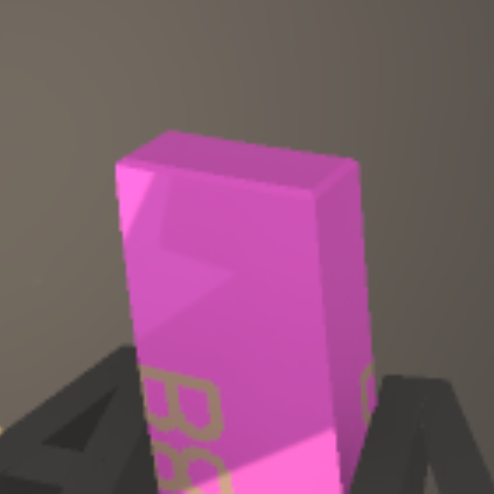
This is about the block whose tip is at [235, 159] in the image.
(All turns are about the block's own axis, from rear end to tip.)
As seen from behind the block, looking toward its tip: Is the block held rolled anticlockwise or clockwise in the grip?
Anticlockwise

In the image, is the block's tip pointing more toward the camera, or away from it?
Toward

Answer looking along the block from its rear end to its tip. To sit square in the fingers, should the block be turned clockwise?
Yes

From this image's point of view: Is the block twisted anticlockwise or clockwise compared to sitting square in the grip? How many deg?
10 degrees clockwise
